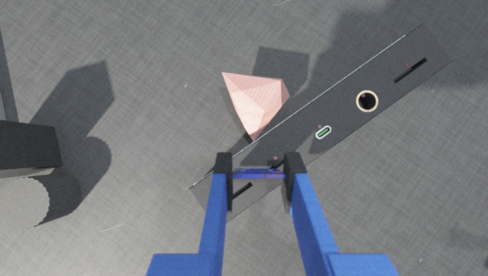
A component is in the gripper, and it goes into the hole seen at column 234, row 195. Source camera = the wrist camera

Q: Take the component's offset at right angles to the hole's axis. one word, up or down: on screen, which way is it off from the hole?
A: up

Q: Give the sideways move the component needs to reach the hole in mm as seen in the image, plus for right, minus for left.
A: -12 mm

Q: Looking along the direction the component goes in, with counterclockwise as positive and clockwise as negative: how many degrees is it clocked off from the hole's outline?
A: -35.3°
